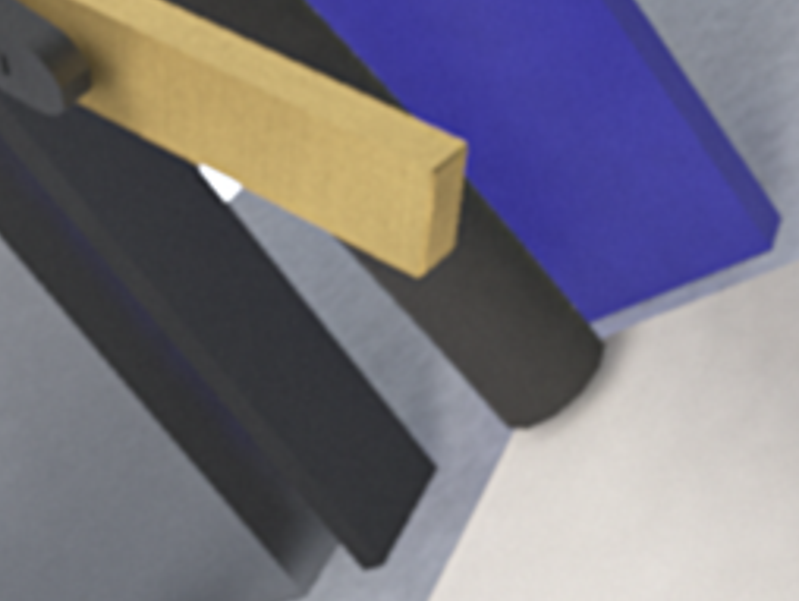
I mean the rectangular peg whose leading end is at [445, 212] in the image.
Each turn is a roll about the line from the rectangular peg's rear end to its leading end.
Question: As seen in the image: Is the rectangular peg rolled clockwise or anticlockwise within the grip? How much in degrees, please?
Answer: clockwise, 14°
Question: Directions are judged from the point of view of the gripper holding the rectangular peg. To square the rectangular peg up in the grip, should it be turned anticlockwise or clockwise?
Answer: clockwise
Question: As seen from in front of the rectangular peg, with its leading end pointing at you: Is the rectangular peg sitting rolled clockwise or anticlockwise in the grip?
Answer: clockwise
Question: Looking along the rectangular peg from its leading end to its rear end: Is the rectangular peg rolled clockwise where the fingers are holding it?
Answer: yes
